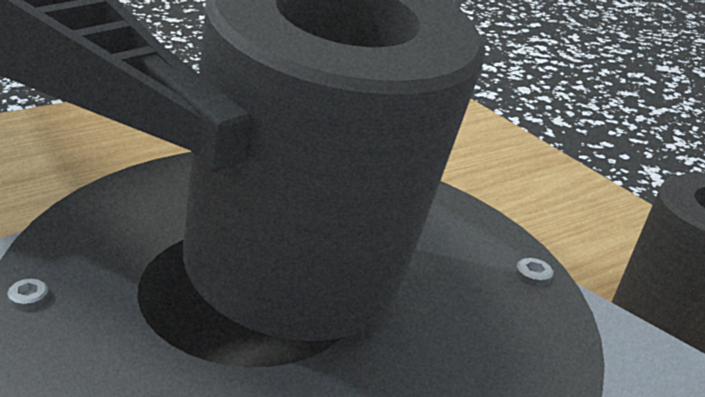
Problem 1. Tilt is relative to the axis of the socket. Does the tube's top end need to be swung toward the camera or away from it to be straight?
The top end needs to be swung away from the camera.
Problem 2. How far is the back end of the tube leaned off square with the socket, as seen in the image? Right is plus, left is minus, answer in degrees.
5°
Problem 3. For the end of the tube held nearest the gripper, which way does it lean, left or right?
right
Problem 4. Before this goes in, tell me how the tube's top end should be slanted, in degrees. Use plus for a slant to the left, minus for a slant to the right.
+5°
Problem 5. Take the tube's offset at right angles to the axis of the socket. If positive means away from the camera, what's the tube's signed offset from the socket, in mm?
+2.6 mm
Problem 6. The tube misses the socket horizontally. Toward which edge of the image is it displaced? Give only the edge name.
right
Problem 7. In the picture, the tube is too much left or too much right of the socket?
Too much right
